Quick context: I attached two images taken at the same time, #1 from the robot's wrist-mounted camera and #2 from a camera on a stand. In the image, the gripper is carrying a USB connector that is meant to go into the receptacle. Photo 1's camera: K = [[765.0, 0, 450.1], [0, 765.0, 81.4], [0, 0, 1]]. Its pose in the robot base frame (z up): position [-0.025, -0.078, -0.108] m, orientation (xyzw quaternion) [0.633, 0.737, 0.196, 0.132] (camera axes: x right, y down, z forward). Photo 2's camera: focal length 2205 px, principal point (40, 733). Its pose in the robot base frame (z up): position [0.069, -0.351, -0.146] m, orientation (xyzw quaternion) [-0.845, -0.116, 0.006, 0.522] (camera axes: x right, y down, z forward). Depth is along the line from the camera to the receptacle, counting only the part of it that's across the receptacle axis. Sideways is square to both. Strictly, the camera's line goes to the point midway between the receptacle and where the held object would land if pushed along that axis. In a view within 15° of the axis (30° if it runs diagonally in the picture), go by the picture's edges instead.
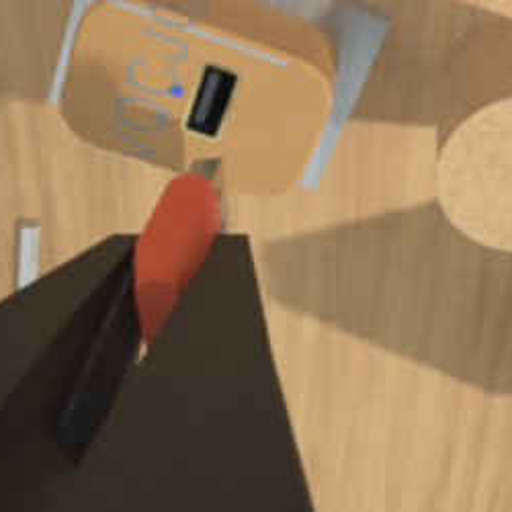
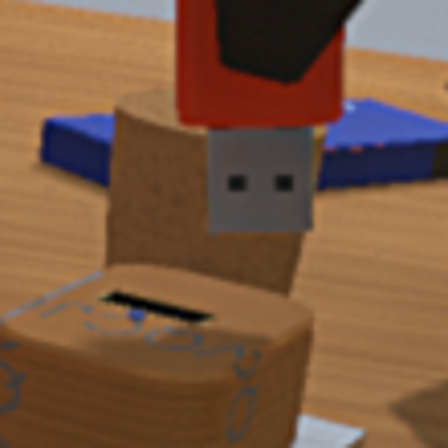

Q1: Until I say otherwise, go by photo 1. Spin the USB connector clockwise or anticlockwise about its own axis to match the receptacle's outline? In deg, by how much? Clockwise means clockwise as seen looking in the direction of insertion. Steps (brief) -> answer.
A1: Across its tip, its midline runs from (197, 194) to (227, 192)
Matched to the receptacle, that would run from (197, 188) to (226, 197)
So it's rolled about 25° anticlockwise
So: 25° clockwise
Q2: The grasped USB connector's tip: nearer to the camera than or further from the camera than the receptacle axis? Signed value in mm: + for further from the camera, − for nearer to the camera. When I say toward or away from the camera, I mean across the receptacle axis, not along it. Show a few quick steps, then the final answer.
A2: Photo 1: tip at (212, 193), receptacle at (211, 102)
Photo 2: tip at (258, 230), receptacle at (155, 308)
Let g be the gap along the axis, d the offset away from photo 1's camera, and s the offset to the right in photo 1
s ≈ 5.5 mm
In photo 1 it looks 12.8 mm out along the axis: 0.52 g + 0.85 d - 0.03 s = 12.8
In photo 2 it looks 10.2 mm out along the axis: 0.96 g - 0.11 d + 0.25 s = 10.2
Solving: g = 10.2 mm, d = 9.0 mm
So: 9.0
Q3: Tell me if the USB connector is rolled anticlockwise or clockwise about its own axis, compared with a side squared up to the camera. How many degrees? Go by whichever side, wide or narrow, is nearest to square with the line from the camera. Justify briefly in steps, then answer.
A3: Across its tip, its midline runs from (197, 194) to (227, 192)
Square to the camera, that would run from (197, 188) to (226, 198)
So it's rolled about 25° anticlockwise
So: 25° anticlockwise
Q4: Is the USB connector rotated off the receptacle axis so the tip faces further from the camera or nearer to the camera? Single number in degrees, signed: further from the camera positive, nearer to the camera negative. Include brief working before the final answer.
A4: Tip at (212, 193)
30 mm back along its center line: (166, 309)
If it were straight, that would be at (156, 339)
The difference has a component of 29.5 px nearer to the camera
At about 6.26 px/mm, that's 29.5 / 6.26 = 4.7 mm
Its back end leans asin(4.7 / 30) = 9° that way, so its tip points further from the camera
So: 9
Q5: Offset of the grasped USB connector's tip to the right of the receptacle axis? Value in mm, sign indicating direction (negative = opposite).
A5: 5.5
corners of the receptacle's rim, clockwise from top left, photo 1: (206, 63), (239, 75), (215, 139), (183, 128)
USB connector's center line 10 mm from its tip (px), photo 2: (259, 141)
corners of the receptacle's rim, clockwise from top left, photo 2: (97, 300), (116, 291), (214, 315), (197, 325)
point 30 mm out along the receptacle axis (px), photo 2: (192, 44)
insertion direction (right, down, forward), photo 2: [-0.11, 0.88, 0.46]
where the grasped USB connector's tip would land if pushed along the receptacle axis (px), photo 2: (245, 316)
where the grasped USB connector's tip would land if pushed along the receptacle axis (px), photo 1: (225, 157)
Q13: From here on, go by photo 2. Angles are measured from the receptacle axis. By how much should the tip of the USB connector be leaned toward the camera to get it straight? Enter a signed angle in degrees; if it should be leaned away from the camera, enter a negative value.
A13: -3°
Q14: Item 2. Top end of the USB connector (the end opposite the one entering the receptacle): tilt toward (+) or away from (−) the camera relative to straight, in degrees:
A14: -3°
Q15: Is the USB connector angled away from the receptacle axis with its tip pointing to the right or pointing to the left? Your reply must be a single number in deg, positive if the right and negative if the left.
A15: 9
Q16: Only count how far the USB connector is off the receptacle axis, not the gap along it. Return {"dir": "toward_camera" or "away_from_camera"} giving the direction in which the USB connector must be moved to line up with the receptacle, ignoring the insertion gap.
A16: {"dir": "toward_camera"}
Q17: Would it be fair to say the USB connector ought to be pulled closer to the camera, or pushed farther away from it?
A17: pulled
